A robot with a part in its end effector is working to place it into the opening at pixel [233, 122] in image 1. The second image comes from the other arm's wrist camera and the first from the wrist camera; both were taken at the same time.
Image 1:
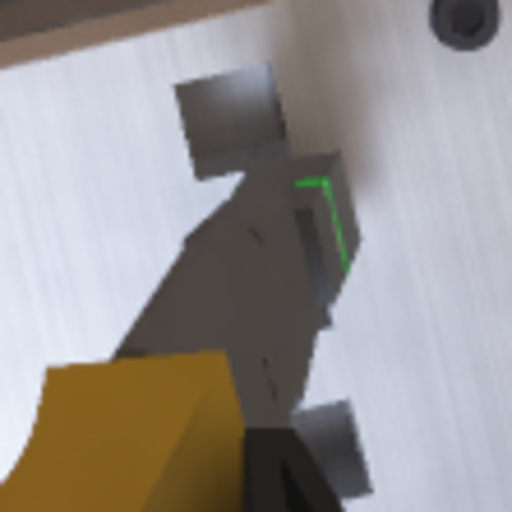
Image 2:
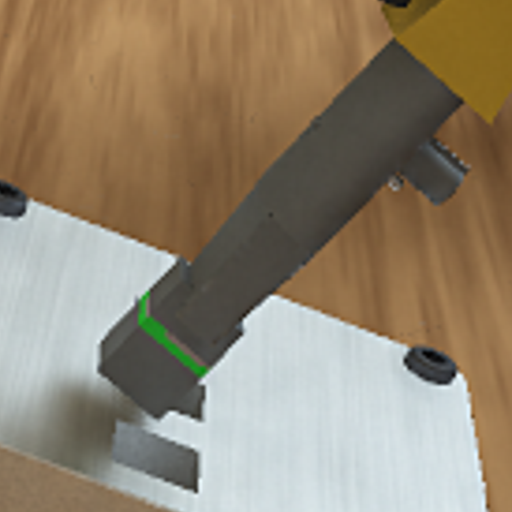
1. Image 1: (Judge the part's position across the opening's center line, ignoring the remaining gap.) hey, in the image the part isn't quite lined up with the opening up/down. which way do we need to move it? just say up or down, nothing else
up

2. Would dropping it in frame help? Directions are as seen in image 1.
No

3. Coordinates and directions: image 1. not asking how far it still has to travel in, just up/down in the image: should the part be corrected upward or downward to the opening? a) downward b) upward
b

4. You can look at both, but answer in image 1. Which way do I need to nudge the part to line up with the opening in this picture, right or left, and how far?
Left, 6.8 mm

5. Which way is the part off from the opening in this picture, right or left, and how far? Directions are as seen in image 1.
Right, 6.8 mm

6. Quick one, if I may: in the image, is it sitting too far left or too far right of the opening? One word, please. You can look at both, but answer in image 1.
right

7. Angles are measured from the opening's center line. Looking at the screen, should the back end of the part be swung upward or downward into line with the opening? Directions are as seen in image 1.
upward

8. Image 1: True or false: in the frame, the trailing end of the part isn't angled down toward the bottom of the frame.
False

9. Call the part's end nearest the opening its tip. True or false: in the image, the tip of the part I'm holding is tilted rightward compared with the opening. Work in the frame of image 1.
True

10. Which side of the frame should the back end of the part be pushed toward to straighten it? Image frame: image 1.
Right

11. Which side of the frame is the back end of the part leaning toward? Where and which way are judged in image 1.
Left
